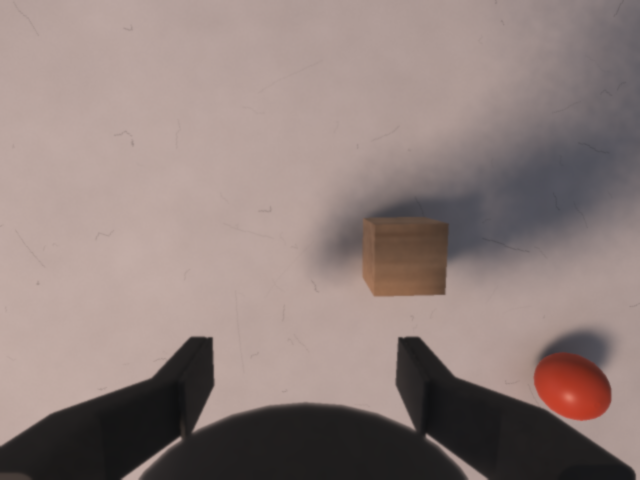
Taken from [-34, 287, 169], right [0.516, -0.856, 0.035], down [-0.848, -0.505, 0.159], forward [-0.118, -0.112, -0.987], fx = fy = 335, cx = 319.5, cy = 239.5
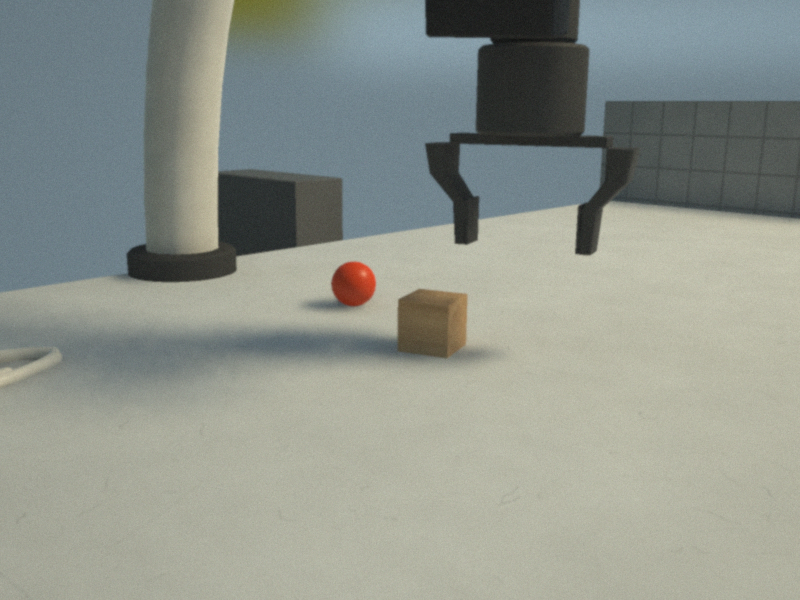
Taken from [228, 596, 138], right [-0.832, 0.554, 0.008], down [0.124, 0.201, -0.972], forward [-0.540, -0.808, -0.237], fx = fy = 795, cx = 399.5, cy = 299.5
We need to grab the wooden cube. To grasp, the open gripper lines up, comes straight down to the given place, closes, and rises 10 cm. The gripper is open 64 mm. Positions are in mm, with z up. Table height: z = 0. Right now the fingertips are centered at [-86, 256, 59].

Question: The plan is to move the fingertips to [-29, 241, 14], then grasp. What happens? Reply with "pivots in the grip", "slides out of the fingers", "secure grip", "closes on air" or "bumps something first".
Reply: secure grip

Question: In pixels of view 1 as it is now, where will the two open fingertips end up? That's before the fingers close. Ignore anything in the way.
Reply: [328, 228] and [463, 229]

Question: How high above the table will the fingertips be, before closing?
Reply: 14 mm

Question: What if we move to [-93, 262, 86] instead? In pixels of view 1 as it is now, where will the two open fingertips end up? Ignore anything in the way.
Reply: [153, 422] and [389, 420]

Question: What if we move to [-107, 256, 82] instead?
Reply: [156, 460] and [377, 458]
